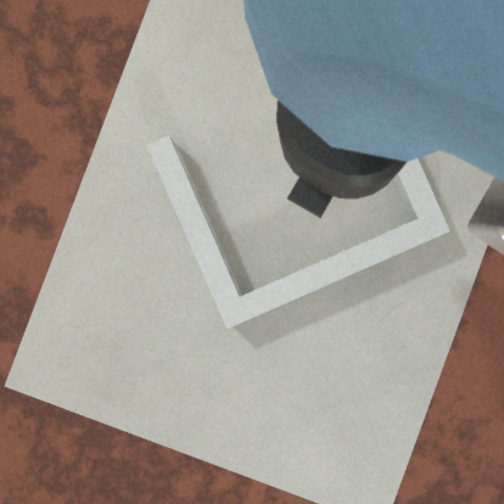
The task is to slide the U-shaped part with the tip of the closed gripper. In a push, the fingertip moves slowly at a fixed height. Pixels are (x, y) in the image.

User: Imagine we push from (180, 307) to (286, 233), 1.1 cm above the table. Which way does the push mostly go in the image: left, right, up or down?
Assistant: right

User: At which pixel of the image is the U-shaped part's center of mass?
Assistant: (308, 216)

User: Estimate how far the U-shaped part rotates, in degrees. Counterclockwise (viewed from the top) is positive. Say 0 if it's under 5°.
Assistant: 0
